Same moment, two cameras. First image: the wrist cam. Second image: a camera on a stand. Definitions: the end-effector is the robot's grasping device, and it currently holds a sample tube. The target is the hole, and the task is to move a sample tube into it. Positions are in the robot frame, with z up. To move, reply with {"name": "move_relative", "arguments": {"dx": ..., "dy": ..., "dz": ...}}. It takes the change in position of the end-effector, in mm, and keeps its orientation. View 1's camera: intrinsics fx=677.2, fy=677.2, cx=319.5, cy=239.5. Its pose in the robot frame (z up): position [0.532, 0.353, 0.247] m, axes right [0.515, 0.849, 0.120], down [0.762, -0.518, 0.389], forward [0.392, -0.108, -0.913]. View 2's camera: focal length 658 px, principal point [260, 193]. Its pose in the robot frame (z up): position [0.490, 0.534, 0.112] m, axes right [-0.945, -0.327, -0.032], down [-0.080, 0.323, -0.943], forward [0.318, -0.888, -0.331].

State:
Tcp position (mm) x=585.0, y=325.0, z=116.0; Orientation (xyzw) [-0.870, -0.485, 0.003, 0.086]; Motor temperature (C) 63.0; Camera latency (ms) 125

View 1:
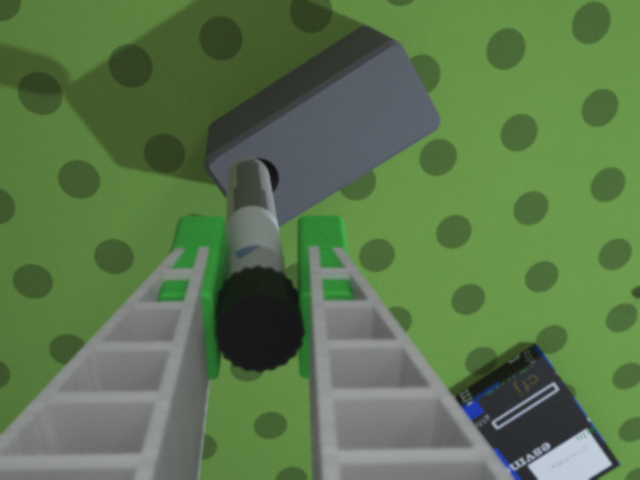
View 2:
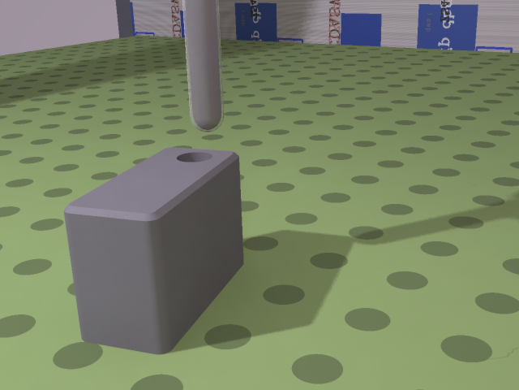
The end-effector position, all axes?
x=585.0, y=325.0, z=116.0

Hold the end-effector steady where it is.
{"name": "move_relative", "arguments": {"dx": 0.0, "dy": 0.0, "dz": 0.0}}
